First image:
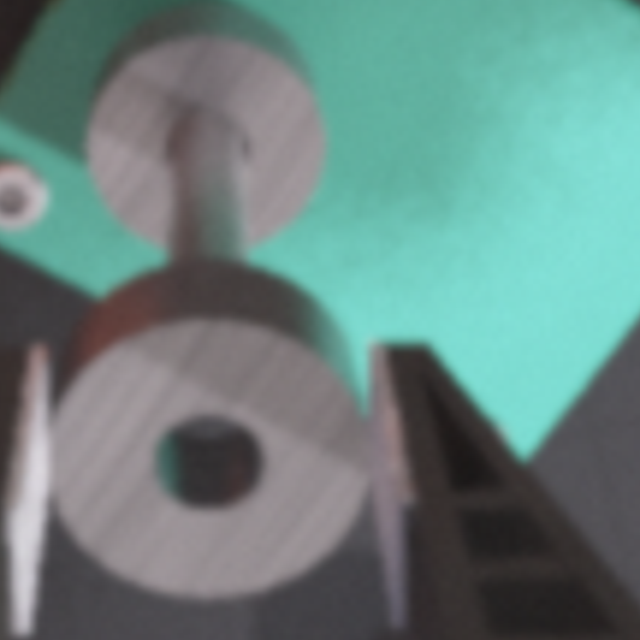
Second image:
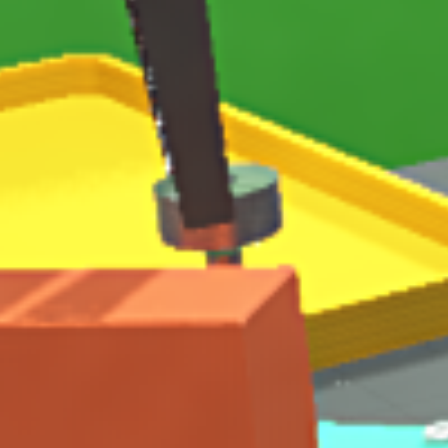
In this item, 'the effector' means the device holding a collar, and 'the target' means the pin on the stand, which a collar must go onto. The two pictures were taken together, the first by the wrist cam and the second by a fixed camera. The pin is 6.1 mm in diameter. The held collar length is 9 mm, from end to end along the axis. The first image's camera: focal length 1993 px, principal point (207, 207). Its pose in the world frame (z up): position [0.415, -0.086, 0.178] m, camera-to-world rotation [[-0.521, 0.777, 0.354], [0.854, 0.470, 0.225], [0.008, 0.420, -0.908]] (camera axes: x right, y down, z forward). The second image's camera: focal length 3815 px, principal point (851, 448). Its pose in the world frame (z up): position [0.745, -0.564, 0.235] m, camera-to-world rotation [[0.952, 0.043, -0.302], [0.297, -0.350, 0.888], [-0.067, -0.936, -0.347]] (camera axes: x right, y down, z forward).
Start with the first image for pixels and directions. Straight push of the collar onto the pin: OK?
Yes. It's lined up and straight, so guide it straight on.
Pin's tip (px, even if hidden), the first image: (210, 368)
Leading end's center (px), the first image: (207, 392)
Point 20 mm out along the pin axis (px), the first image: (213, 542)
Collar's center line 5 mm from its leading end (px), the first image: (208, 433)
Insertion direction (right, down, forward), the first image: [-0.01, -0.42, 0.91]
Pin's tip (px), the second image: (223, 250)
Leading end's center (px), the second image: (222, 233)
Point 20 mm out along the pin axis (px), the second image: (207, 127)
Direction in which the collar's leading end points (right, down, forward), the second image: [0.07, 0.94, 0.35]
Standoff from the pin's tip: 2.9 mm
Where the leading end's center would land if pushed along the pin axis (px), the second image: (224, 250)
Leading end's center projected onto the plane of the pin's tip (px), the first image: (207, 370)
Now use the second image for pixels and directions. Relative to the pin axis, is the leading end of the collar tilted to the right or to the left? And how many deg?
0.0 degrees
